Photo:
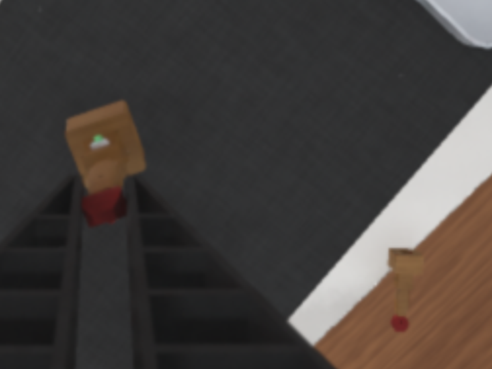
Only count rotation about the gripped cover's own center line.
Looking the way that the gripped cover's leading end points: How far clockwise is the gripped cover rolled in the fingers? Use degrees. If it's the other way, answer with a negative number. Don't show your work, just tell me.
-20
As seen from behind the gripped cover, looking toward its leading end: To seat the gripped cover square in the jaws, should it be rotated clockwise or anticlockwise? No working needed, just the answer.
Clockwise
